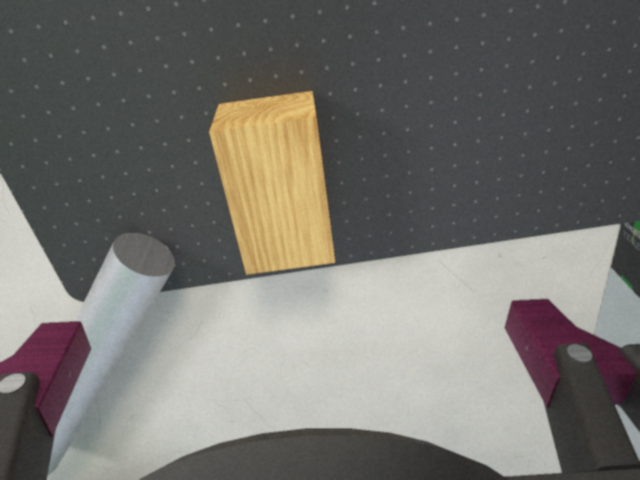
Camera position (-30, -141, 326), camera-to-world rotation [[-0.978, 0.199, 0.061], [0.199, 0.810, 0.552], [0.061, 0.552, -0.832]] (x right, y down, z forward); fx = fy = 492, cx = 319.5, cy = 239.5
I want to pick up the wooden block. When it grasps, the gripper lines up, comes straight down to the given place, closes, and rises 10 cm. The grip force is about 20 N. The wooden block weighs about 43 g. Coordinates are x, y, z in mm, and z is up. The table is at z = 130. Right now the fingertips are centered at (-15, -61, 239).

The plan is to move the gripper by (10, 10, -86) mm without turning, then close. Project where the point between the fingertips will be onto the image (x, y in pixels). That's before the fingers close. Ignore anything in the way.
(275, 195)

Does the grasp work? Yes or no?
Yes

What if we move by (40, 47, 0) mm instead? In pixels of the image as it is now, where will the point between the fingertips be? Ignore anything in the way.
(204, 463)

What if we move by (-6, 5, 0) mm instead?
(330, 334)
